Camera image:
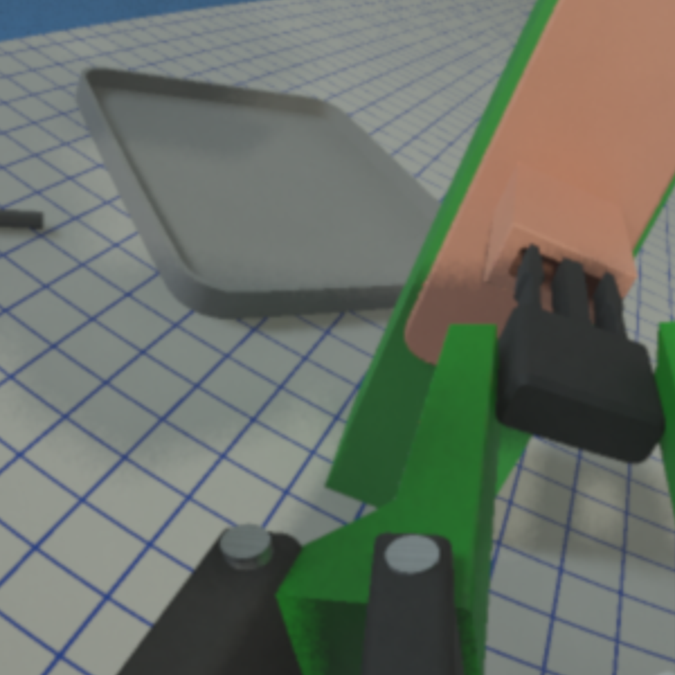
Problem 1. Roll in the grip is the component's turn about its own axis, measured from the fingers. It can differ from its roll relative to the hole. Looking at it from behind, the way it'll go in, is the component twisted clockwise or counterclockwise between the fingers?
clockwise

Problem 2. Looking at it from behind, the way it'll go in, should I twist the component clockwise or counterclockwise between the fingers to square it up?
counterclockwise

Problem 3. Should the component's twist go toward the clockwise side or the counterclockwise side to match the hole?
clockwise

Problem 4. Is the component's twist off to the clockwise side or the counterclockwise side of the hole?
counterclockwise

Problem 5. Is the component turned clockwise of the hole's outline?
No.

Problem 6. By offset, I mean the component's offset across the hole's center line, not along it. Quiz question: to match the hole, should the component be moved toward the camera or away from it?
Away from it

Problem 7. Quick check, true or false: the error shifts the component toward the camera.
True

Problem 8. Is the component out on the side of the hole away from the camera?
No

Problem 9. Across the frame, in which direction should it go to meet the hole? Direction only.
left
